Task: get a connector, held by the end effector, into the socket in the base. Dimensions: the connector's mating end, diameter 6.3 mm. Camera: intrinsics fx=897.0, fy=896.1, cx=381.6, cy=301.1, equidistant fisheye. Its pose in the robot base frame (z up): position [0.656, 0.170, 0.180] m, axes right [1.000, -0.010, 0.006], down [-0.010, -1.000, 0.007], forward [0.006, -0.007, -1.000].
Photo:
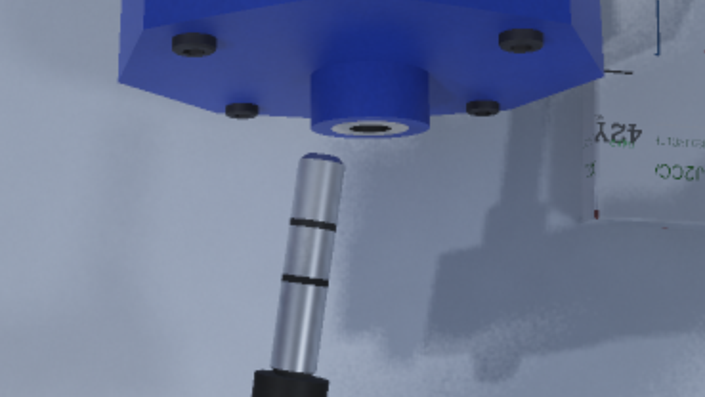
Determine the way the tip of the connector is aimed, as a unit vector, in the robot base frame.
[0.15, 0.99, 0.00]
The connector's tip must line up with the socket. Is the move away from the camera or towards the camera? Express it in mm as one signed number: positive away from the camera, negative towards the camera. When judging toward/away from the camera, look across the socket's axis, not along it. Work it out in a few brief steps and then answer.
Tip at (322, 156), socket at (370, 128)
Gap along the axis ≈ 6.8 mm
Pushed straight in, it lands at (322, 107)
Its miss has a component of 21.5 px towards the camera
Scale that way ≈ 1.34 px/mm
Offset = 21.5 / 1.34 = 16.0 mm
Final answer: 16.0
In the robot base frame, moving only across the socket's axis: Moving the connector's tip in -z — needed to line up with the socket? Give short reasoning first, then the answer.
Move right ≈ 6.8 mm, along [1.00, 0.00, -0.03]
Move away from the camera ≈ 16.0 mm, along [-0.03, 0.00, -1.00]
z: 6.8 × -0.03 + 16.0 × -1.0 = -16.2 mm
Final answer: Yes
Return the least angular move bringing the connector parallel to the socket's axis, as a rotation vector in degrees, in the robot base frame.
[0, 0, 8]
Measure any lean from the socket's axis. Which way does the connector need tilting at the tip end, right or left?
Left
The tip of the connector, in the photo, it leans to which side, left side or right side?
right
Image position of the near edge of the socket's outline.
(370, 124)
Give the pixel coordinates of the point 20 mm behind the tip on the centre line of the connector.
(302, 302)
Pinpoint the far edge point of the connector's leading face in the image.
(323, 158)
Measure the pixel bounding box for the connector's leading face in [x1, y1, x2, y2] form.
[306, 152, 339, 159]
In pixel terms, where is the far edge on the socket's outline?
(369, 132)
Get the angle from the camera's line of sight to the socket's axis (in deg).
79
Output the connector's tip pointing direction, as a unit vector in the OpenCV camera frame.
[0.14, -0.99, -0.01]
